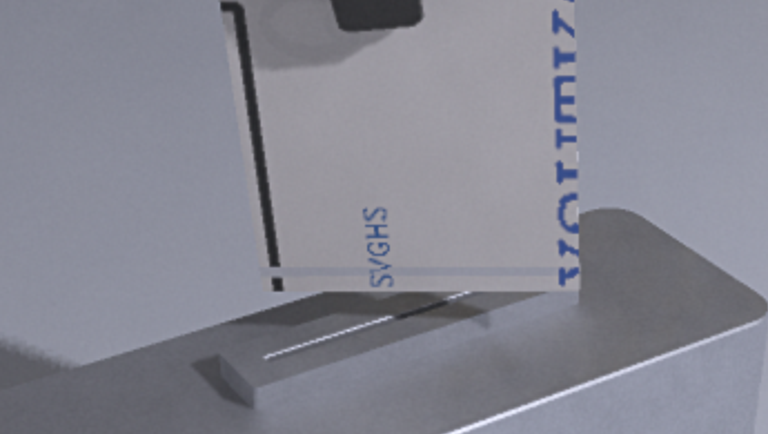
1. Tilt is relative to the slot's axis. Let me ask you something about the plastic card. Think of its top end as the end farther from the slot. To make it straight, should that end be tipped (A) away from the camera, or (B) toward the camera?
A
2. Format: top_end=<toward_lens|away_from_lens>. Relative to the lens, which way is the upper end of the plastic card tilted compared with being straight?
top_end=toward_lens
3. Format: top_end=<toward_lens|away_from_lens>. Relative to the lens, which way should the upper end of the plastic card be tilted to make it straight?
top_end=away_from_lens
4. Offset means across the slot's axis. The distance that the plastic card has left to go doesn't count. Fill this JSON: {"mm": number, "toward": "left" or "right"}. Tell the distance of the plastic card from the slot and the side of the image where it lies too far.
{"mm": 2, "toward": "right"}
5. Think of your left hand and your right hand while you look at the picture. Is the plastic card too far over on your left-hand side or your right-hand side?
It's too far over on the right-hand side.
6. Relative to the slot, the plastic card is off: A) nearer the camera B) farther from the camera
A
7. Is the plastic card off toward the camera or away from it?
toward
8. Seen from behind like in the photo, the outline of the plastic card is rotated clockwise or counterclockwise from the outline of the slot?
clockwise
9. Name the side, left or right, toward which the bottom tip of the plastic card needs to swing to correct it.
left
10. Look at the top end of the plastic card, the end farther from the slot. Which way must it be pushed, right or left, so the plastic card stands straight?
Right
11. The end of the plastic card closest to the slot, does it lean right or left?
It leans right.
